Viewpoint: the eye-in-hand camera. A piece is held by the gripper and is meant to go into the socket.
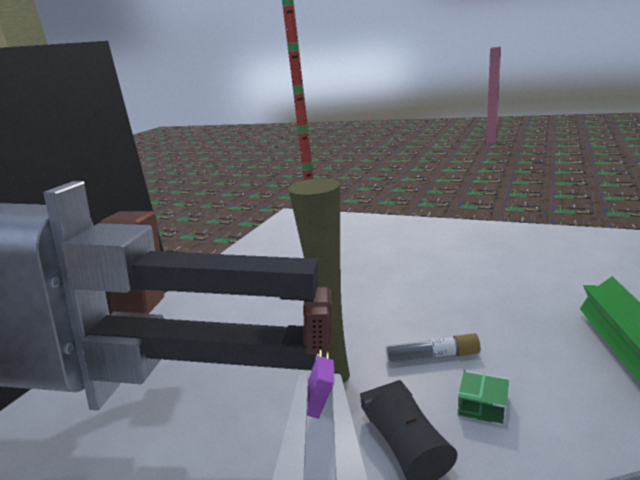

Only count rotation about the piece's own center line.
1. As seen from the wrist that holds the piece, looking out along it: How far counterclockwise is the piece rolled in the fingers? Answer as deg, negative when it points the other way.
-19
